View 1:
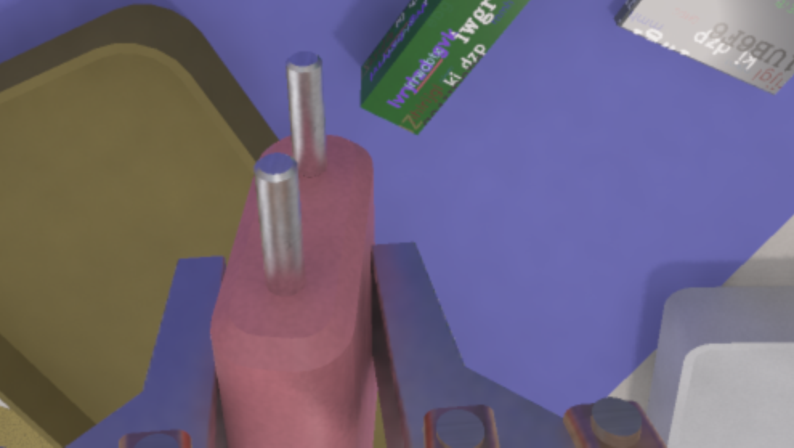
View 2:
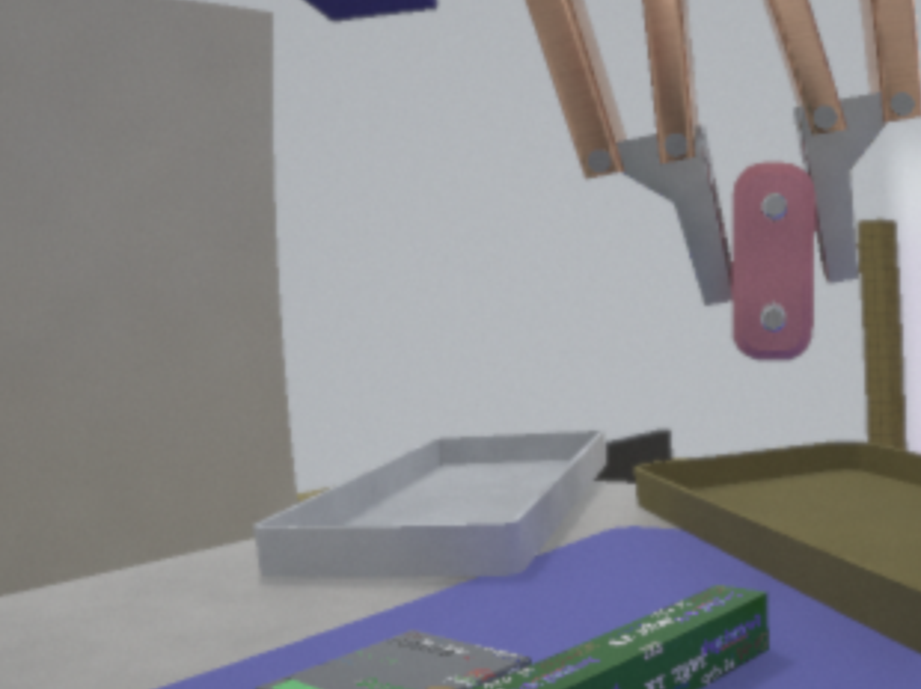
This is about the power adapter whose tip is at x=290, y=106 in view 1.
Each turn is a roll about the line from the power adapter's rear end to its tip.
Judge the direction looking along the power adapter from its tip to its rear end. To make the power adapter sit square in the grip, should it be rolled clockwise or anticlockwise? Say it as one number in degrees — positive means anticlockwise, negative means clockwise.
+11
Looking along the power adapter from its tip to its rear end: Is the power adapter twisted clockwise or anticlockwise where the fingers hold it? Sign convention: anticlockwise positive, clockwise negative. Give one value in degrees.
-11
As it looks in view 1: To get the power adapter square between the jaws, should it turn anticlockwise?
Yes
